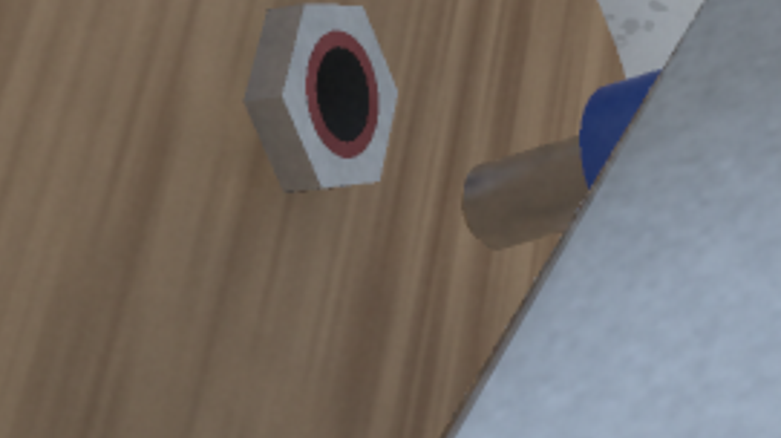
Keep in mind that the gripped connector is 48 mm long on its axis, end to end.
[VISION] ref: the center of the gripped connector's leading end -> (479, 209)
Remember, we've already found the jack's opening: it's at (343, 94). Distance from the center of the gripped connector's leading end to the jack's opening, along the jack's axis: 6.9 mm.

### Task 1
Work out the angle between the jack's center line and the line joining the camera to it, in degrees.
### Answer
58 degrees
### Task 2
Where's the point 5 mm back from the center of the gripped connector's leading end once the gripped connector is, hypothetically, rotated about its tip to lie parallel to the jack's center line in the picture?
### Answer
(551, 201)
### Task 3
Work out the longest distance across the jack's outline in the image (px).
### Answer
96 px
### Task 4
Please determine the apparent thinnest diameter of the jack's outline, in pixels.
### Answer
53 px
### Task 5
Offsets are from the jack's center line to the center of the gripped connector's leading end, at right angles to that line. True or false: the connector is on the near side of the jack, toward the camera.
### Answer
False
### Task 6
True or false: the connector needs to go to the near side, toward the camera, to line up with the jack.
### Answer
True
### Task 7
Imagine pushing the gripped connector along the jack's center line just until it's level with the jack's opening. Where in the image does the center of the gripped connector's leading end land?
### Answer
(383, 221)
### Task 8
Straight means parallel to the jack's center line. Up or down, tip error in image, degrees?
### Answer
Down 8°
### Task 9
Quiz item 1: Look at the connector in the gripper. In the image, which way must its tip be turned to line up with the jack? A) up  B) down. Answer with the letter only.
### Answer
A
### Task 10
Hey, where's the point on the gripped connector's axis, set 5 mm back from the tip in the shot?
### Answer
(545, 190)
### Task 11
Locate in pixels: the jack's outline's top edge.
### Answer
(337, 46)
